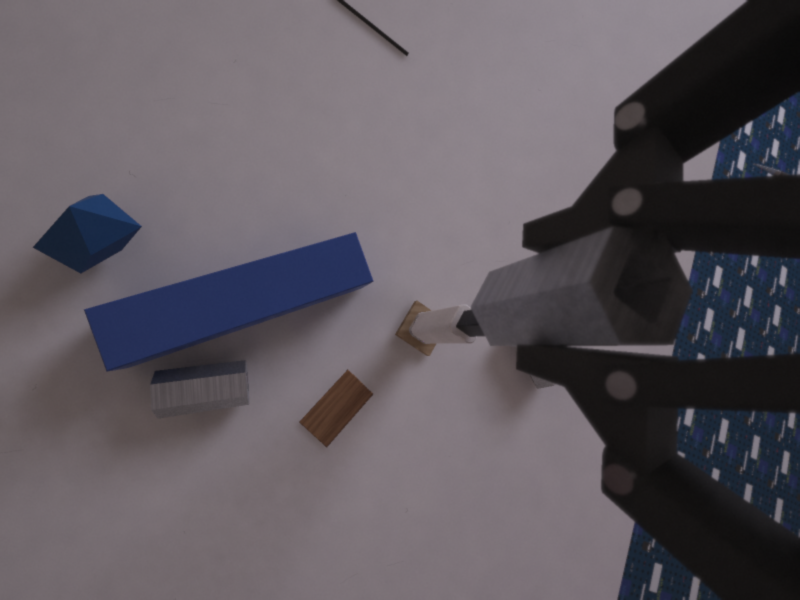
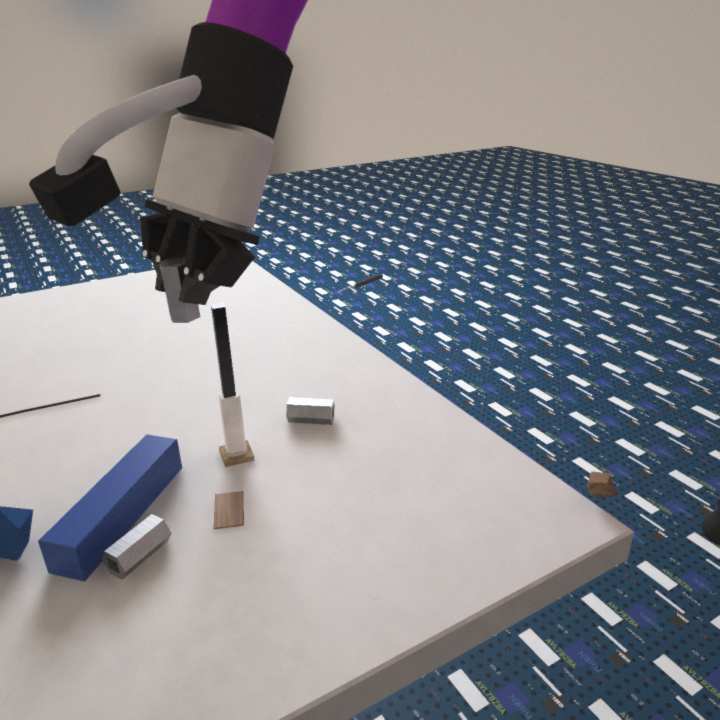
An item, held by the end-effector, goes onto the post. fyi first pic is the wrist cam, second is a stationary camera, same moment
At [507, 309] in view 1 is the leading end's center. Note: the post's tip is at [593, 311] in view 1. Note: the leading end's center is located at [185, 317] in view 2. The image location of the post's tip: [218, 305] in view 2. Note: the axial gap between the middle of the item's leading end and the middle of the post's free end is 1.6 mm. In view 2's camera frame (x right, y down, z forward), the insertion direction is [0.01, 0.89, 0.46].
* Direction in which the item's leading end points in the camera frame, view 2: [0.04, 0.88, 0.47]
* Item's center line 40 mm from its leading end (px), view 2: [175, 262]
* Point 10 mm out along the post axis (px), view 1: [622, 308]
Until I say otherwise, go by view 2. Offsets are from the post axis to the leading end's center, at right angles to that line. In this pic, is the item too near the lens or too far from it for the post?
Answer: Too near
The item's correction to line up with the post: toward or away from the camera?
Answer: Away
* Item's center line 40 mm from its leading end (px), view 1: [640, 286]
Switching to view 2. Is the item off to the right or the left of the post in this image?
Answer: The left
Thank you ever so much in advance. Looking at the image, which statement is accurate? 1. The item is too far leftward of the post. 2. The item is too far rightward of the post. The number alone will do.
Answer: 1
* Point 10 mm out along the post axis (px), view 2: [216, 292]
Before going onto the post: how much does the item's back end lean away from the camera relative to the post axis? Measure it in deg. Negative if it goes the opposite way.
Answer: -1
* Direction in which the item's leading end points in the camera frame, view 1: [-0.29, 0.12, 0.95]
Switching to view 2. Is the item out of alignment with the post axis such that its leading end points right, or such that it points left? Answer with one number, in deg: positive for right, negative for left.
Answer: 2
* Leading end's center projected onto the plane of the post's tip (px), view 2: [185, 319]
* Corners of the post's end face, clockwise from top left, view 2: [210, 304], [223, 302], [225, 306], [212, 308]
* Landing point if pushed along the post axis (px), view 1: [504, 309]
